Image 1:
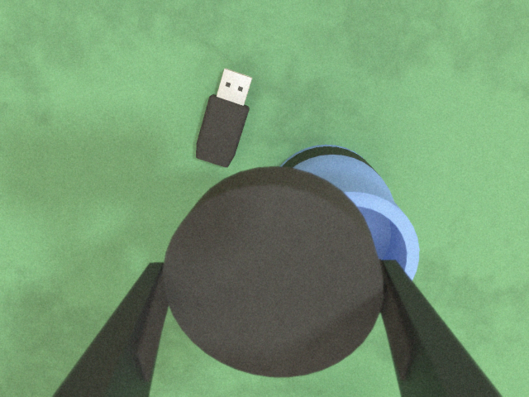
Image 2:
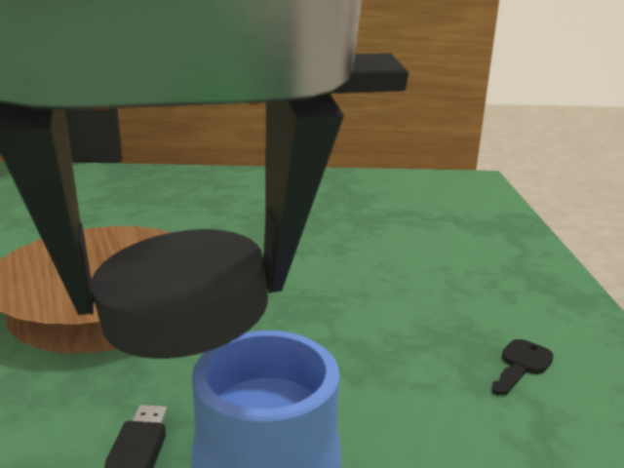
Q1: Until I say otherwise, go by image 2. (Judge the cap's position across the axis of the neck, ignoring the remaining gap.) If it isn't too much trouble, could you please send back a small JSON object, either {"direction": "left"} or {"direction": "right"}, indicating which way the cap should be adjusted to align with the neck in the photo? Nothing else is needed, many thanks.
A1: {"direction": "right"}
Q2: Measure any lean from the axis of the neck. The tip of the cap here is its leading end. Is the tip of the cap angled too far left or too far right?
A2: Too far right
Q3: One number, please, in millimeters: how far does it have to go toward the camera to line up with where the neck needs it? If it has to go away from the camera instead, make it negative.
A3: +8.6 mm
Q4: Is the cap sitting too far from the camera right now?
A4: Yes
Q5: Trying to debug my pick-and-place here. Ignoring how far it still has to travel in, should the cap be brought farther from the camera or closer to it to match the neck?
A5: Closer
